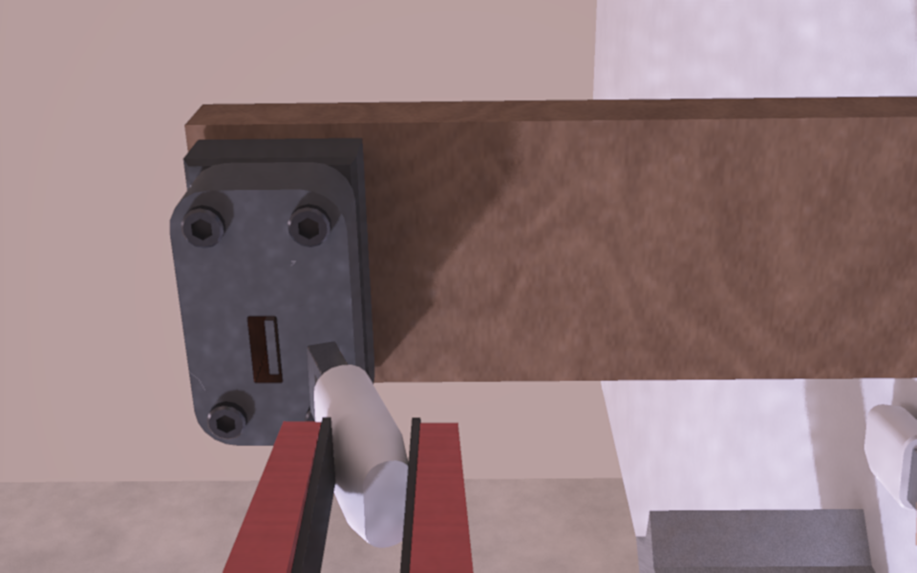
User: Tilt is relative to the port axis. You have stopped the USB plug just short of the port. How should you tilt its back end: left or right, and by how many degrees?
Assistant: Left, 20°

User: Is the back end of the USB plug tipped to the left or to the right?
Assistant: right

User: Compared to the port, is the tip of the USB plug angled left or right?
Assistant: Left.

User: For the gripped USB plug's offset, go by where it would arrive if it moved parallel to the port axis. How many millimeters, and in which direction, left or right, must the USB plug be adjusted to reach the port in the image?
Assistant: 10 mm, left
